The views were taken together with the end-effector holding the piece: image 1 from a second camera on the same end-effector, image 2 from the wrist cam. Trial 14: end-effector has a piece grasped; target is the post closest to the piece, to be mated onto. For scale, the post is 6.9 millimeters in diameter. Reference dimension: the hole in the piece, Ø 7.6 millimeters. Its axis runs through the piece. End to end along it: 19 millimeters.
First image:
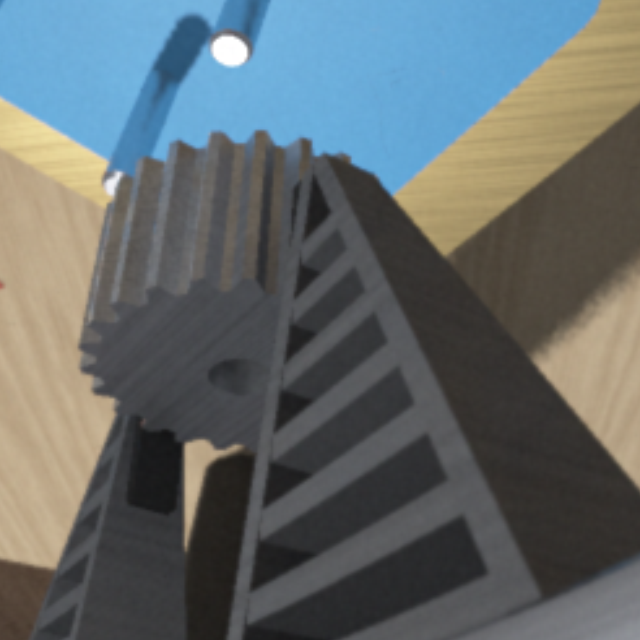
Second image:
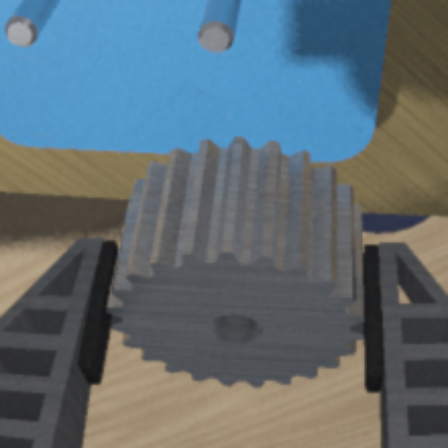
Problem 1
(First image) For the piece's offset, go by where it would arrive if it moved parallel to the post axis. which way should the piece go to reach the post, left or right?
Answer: left
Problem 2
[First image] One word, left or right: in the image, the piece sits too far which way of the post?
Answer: right
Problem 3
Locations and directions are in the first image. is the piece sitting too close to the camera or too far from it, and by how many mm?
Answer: too close to the camera, 6.0 mm
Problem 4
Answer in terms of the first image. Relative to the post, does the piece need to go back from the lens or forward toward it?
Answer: Back from the lens, 6.0 mm.
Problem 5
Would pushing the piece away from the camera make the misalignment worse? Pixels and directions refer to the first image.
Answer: No
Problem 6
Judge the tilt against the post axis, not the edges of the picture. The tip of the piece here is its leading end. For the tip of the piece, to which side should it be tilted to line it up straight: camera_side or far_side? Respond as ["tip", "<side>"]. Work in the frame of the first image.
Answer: ["tip", "far_side"]
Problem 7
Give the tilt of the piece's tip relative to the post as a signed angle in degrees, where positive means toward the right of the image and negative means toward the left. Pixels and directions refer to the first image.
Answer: -8°
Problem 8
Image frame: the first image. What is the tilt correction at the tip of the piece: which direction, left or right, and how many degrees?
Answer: Right, 8°
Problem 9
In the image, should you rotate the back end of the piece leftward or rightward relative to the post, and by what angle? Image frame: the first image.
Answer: Leftward, 8°
